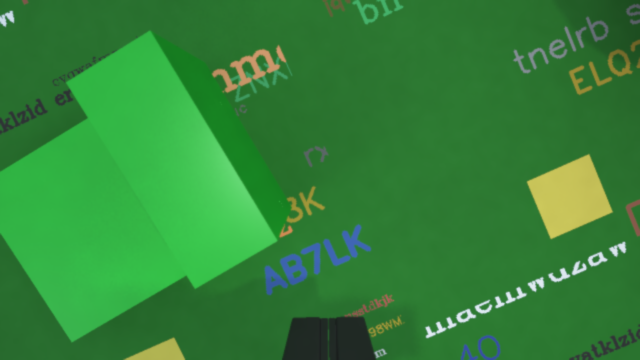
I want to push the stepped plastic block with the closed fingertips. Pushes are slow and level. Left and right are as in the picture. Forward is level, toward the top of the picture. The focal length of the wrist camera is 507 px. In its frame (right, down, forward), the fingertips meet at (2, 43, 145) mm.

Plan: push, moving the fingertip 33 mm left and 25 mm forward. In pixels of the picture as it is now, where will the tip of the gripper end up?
(213, 243)

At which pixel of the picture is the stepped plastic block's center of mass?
(157, 185)

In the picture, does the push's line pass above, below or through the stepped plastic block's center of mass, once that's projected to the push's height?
Through it

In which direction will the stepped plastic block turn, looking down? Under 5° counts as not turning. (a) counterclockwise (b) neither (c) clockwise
b
